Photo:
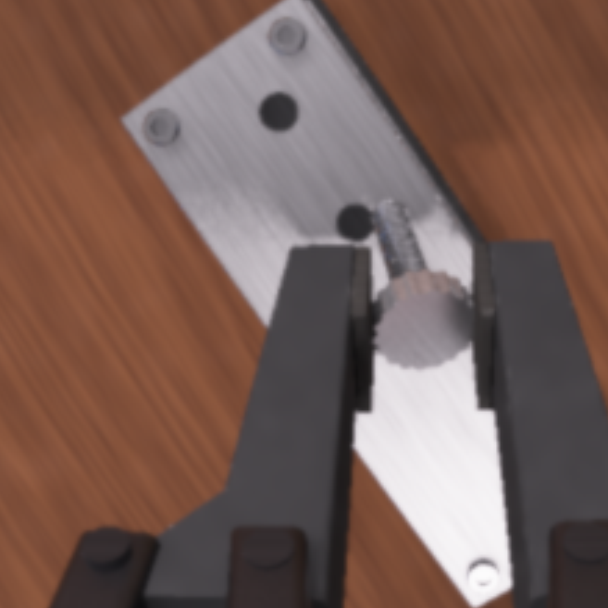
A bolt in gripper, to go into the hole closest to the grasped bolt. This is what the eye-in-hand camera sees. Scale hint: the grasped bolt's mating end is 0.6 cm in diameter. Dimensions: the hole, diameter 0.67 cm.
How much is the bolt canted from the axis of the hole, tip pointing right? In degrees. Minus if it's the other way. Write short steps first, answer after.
Tip at [389, 214]
20 mm back along its center line: [415, 295]
If it were straight, that would be at [385, 234]
The difference has a component of 29.7 px right
At about 7.28 px/mm, that's 29.7 / 7.28 = 4.1 mm
Its rear end leans asin(4.1 / 20) = 12° that way, so its tip points left
So: -12

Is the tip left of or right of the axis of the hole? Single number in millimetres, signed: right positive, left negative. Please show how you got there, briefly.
Tip at [389, 214], hole at [355, 223]
Gap along the axis ≈ 7.9 mm
Pushed straight in, it lands at [390, 208]
Its miss has a component of 34.8 px right
Scale that way ≈ 6.09 px/mm
Offset = 34.8 / 6.09 = 5.7 mm
So: 5.7

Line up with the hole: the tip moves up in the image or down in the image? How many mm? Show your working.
Tip at [389, 214], hole at [355, 223]
Gap along the axis ≈ 7.9 mm
Pushed straight in, it lands at [390, 208]
Its miss has a component of 15.5 px up in the image
Scale that way ≈ 6.03 px/mm
Offset = 15.5 / 6.03 = 2.6 mm
So: 2.6 mm down

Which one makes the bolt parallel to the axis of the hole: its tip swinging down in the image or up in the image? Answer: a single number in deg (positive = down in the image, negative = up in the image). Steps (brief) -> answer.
Tip at [389, 214]
20 mm back along its center line: [415, 295]
If it were straight, that would be at [385, 234]
The difference has a component of 64.9 px down in the image
At about 7.15 px/mm, that's 64.9 / 7.15 = 9.1 mm
Its rear end leans asin(9.1 / 20) = 27° that way, so its tip points up in the image
So: 27

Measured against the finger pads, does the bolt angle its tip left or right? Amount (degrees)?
11 degrees left
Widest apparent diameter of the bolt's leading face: 37 px
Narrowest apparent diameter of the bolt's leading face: 29 px
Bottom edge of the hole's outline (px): [355, 243]
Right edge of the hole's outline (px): [376, 223]
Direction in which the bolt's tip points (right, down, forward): [-0.18, -0.66, 0.73]
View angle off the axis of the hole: 9 degrees
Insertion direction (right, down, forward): [0.03, -0.25, 0.97]
